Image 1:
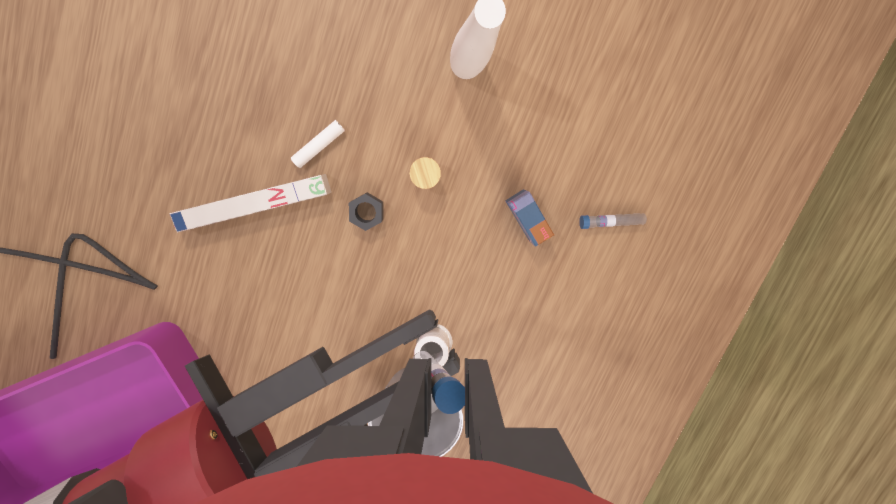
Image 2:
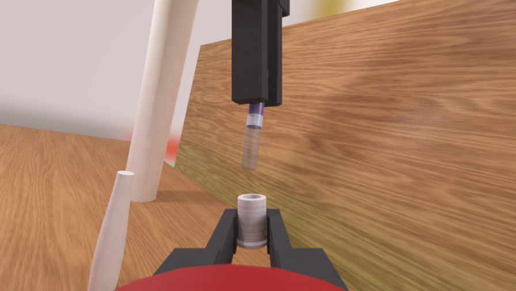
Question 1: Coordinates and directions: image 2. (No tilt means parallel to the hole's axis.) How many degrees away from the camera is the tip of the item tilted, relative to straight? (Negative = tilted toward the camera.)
-13.6°

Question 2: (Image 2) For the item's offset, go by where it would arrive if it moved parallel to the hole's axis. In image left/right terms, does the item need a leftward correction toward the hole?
No

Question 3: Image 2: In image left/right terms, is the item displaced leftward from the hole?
Yes

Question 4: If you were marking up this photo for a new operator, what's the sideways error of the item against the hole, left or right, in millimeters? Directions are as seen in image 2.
Left, 2.0 mm

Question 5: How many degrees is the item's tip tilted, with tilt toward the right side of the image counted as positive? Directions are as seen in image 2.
-7.2°

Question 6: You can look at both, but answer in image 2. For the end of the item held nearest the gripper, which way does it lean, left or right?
right

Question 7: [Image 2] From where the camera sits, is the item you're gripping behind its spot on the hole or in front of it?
In front
